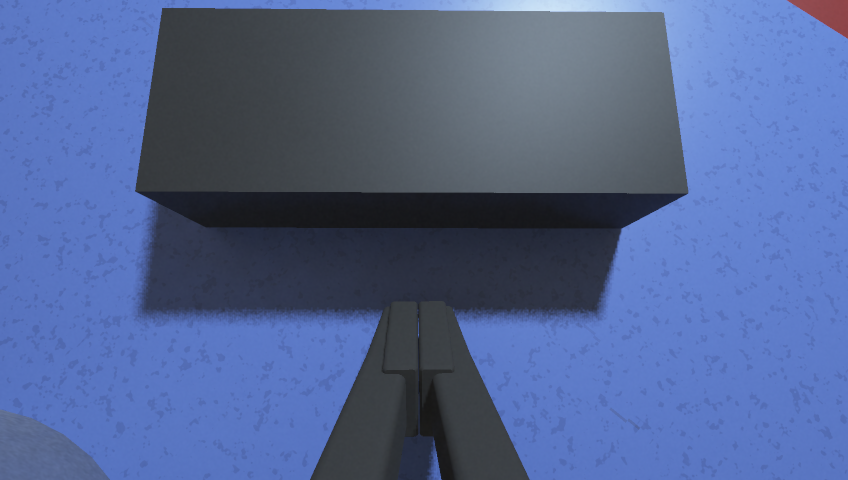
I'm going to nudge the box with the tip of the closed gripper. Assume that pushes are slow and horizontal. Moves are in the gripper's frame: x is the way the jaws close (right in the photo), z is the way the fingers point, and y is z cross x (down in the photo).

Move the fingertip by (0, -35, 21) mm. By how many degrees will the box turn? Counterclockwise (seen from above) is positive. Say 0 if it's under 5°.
0

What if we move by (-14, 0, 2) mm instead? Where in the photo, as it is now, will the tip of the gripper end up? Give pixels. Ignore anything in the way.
(361, 326)
